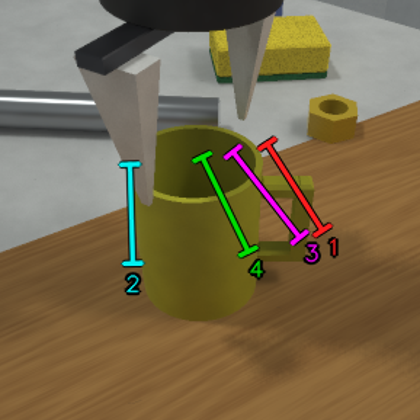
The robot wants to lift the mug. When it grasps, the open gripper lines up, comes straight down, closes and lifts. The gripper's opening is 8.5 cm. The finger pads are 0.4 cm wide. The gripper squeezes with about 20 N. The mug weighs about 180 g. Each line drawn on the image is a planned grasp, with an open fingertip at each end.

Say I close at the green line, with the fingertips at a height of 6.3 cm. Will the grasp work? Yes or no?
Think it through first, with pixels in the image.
Open fingertips: (202, 157) and (248, 251)
Way in: clear.
The fingers overlap it by 2.2 cm from their tips.
Width at the pads: 6.6 cm
Once gripped, the pads press on it about 10° from head-on.
Weight: about 180 g
Center of mass: (209, 233), 0.7 cm horizontally from the middle of where it's gripped
The pads can hold that.
Answer: Yes
